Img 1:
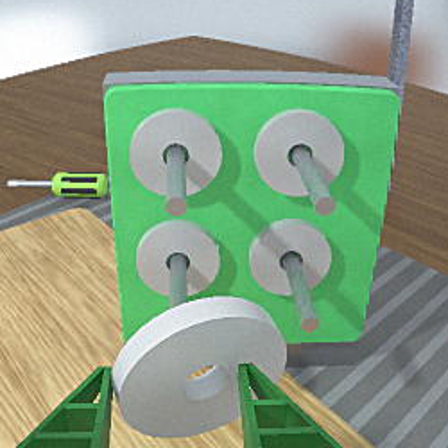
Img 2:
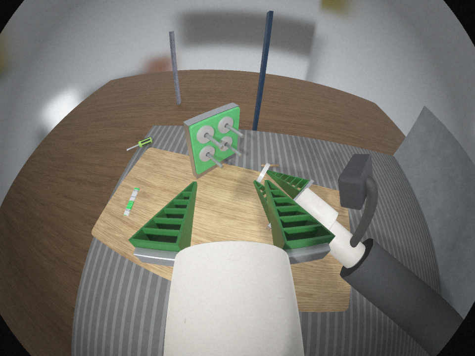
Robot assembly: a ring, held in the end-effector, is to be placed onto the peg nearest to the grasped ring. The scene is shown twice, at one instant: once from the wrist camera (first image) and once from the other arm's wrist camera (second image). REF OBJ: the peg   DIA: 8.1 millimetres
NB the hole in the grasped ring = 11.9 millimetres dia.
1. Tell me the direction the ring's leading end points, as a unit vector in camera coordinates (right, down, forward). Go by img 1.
[-0.33, -0.70, 0.64]

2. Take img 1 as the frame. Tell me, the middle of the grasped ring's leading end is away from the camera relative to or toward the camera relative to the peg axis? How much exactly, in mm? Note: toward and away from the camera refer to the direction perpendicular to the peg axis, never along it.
Toward, 6.1 mm

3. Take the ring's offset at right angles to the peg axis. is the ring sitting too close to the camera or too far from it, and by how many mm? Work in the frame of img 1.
too close to the camera, 6.1 mm

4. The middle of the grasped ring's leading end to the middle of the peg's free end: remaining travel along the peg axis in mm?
96.0 mm

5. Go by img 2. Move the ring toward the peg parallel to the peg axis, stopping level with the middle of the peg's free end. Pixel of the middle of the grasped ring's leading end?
(223,144)

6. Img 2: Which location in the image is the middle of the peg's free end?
(222,147)

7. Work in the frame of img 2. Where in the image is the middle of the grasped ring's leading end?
(260,173)

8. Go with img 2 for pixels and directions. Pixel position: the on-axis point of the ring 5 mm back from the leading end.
(263,174)

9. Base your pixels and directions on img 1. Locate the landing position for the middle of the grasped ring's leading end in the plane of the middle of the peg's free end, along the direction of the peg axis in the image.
(187,191)

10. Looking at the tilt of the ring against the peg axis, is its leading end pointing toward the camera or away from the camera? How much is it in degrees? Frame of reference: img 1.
Toward, 9°

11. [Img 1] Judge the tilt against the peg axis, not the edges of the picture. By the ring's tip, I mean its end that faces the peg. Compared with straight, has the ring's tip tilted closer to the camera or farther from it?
Closer to the camera.

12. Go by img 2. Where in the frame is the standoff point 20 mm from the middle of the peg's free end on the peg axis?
(228,152)

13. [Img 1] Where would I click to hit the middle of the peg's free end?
(176,207)

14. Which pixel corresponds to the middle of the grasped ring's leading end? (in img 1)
(195,362)

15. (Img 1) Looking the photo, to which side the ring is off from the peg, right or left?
Right

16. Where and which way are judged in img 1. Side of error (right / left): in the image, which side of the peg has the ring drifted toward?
Right

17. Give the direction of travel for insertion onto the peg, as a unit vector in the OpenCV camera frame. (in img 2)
[-0.67, -0.59, 0.45]

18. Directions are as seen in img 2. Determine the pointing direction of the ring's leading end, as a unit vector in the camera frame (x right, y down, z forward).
[-0.85, -0.50, 0.17]

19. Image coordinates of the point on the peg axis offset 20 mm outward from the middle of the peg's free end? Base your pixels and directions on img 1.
(176,232)
